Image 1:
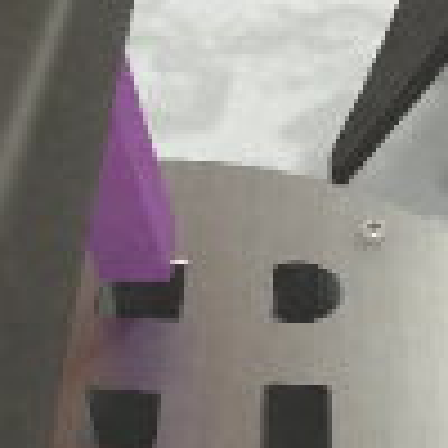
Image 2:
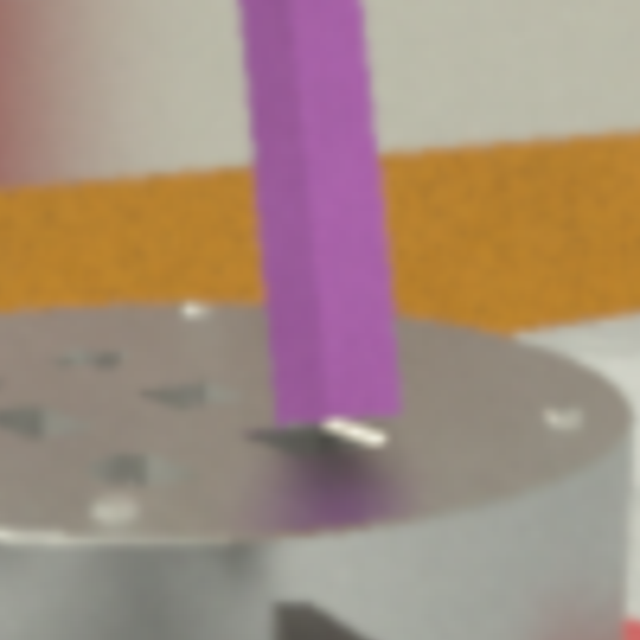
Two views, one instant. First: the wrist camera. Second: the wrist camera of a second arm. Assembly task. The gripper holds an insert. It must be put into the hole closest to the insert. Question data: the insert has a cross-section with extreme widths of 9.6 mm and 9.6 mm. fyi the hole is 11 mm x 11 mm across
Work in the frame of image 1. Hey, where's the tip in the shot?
[139, 252]
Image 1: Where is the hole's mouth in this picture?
[141, 287]
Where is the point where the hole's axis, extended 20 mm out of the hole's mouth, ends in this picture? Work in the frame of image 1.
[127, 176]
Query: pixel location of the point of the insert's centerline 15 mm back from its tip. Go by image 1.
[116, 189]
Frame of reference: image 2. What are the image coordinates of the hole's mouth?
[310, 437]
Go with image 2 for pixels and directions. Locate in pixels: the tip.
[339, 419]
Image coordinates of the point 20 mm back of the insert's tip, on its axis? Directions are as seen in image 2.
[322, 233]
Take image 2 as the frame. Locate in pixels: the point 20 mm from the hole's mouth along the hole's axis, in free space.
[311, 255]
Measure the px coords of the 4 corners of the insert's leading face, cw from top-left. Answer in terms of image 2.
[276, 424], [348, 418], [402, 413], [329, 420]
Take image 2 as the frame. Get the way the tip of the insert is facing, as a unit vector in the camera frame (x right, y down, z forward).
[0.09, 1.00, -0.03]
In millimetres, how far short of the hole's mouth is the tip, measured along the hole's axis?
2.8 mm
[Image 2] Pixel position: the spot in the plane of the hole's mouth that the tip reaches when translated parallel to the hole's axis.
[338, 444]
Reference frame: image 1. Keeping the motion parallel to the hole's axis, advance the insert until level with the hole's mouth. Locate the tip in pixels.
[141, 266]
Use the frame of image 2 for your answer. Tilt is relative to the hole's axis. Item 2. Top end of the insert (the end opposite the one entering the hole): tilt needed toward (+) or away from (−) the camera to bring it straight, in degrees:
14°
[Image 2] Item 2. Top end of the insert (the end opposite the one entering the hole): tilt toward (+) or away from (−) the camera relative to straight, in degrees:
-14°
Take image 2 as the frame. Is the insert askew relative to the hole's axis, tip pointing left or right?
Right
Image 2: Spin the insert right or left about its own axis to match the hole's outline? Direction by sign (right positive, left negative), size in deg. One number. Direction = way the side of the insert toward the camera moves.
0
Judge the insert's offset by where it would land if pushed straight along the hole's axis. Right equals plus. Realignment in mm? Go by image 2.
-3.1 mm
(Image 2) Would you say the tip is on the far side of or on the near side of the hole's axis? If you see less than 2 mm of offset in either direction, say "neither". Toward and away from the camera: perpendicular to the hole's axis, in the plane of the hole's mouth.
Near side
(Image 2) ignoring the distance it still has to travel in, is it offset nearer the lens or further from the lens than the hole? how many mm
nearer the lens, 3.0 mm
